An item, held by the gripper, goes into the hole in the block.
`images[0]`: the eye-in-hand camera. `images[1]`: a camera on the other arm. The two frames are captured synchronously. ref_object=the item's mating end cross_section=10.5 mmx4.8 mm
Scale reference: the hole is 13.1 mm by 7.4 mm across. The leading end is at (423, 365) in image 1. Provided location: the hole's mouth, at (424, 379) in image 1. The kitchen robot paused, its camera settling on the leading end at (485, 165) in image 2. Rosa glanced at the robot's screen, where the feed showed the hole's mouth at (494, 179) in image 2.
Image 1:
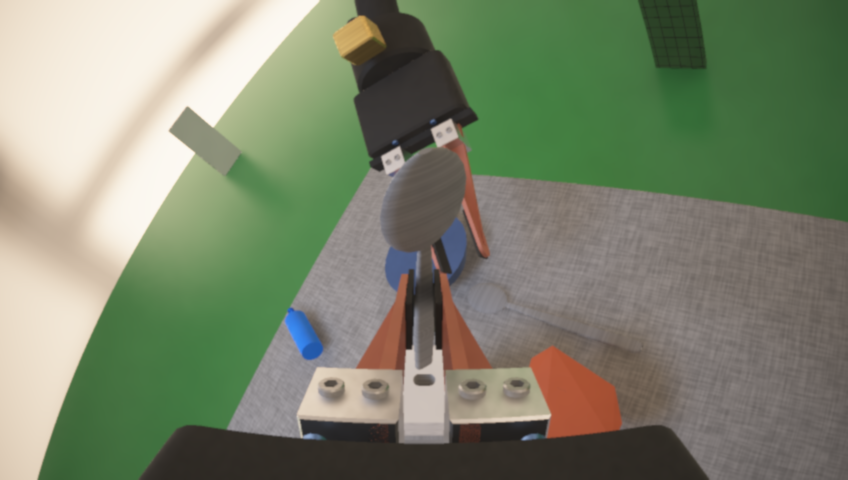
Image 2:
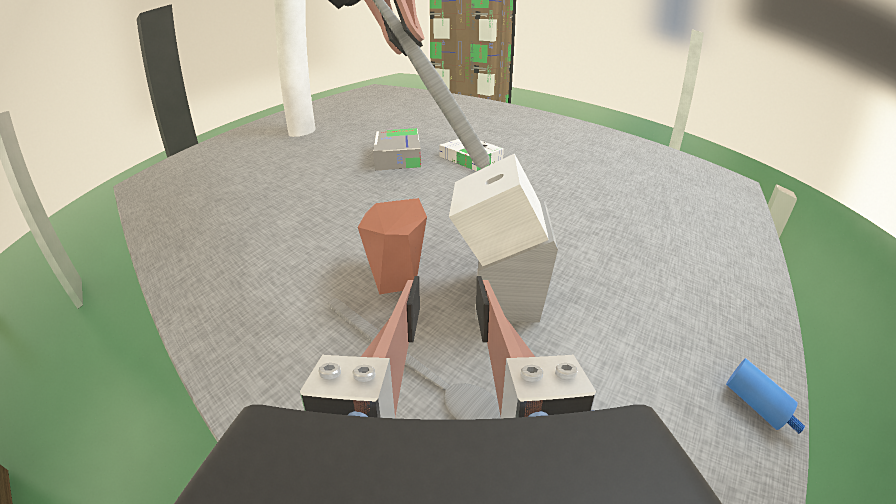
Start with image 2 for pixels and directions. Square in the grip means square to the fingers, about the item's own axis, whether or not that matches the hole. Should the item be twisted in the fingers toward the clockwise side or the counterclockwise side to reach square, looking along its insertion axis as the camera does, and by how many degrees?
the clockwise side, 31 degrees
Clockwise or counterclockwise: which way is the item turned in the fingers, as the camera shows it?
counterclockwise
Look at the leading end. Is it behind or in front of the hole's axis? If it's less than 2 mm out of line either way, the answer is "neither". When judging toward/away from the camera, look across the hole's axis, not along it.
in front
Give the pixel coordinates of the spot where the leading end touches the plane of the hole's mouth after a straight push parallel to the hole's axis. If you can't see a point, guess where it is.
(494, 182)
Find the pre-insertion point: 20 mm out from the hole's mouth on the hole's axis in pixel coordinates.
(479, 153)
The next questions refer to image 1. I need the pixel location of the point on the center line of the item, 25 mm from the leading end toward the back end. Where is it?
(423, 350)
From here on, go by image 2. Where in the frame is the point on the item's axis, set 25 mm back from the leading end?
(464, 131)
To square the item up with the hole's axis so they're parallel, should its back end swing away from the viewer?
no
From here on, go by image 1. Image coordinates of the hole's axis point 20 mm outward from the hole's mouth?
(424, 368)
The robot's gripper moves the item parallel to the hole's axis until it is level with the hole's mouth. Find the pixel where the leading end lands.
(423, 372)
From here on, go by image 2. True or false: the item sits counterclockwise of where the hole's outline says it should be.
True.
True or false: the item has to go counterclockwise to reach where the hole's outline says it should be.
False.
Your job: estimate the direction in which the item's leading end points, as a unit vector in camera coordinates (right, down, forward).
[0.52, 0.72, 0.46]
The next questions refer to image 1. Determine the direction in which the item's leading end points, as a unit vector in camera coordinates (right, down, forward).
[0.00, 0.57, 0.82]
